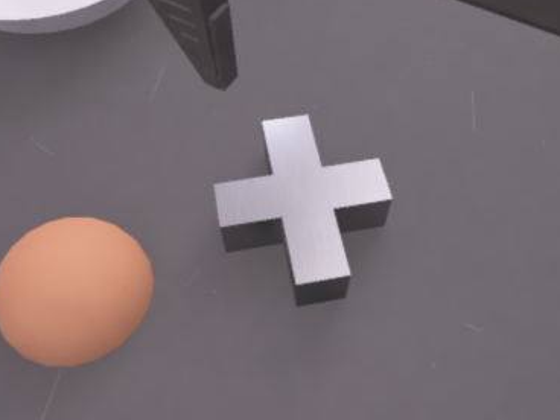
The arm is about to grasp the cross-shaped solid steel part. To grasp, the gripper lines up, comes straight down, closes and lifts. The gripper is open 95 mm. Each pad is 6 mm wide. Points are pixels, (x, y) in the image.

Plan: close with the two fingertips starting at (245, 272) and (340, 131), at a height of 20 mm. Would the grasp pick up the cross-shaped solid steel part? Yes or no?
Yes
